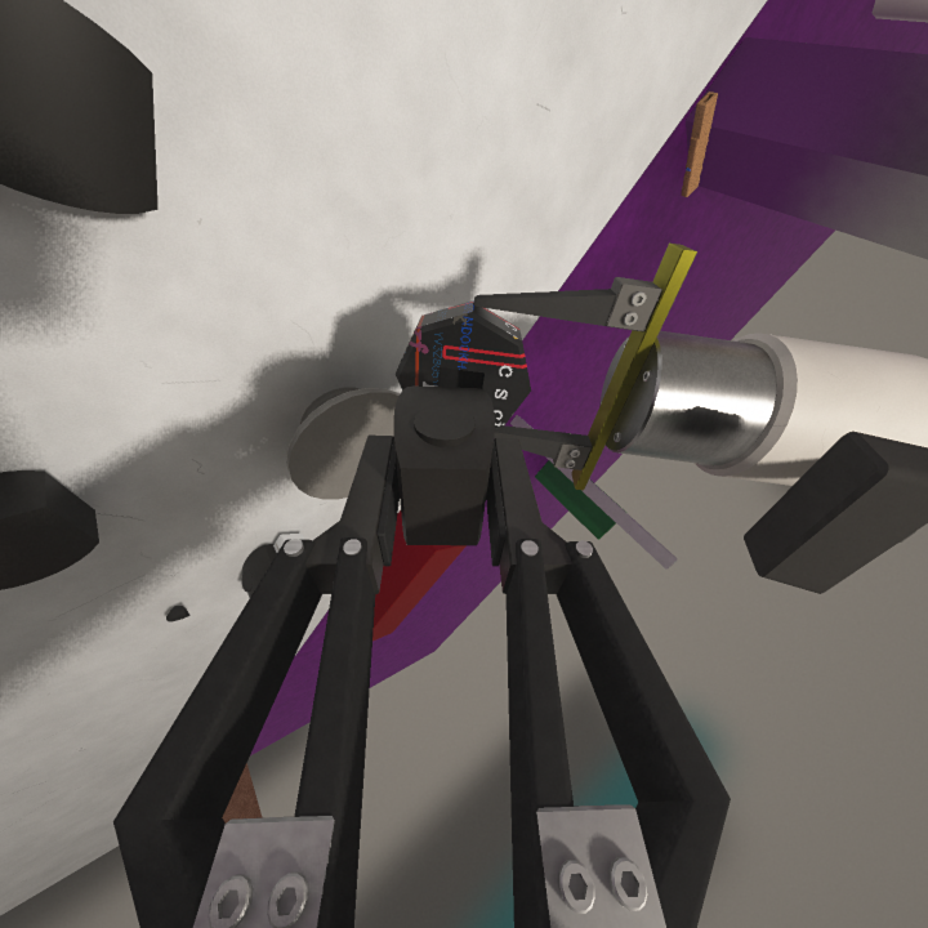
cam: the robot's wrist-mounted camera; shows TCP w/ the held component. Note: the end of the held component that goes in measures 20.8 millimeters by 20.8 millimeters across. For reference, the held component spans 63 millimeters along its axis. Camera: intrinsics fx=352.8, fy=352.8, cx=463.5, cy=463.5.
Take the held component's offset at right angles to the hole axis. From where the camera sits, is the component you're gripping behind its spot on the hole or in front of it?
Behind
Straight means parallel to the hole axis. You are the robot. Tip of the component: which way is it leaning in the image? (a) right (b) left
b
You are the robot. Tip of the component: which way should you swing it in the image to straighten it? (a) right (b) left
a
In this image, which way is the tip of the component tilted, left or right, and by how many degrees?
Left, 4 degrees
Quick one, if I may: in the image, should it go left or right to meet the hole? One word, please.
right
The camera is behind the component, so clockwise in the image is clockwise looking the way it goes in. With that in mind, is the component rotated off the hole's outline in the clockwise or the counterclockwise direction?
It's rotated off in the counterclockwise direction.
